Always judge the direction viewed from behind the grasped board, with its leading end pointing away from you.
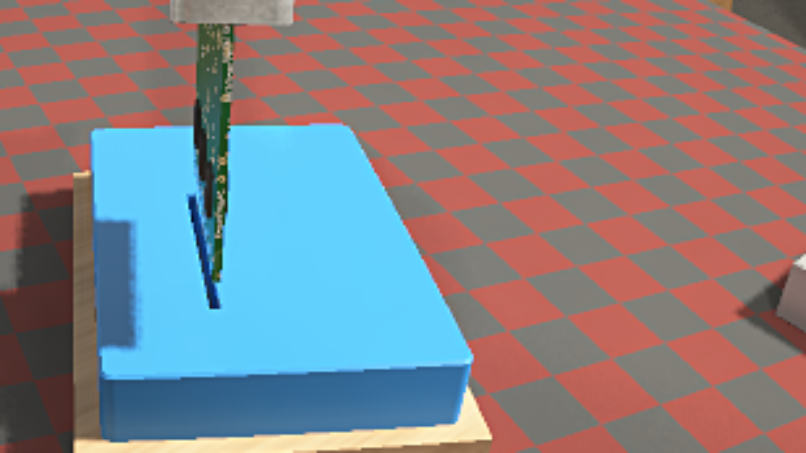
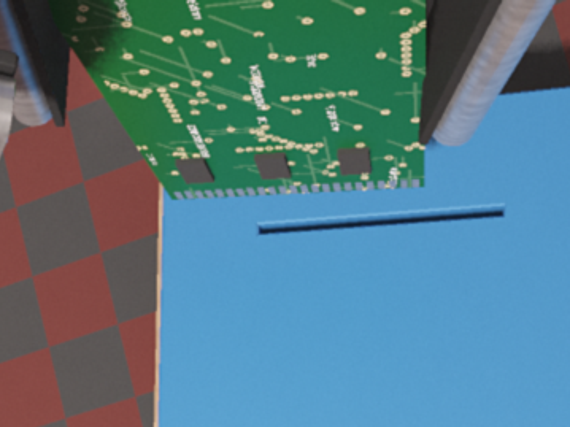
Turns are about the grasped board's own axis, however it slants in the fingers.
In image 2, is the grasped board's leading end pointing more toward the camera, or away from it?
Away
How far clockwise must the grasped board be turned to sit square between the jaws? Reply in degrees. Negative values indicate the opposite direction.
1
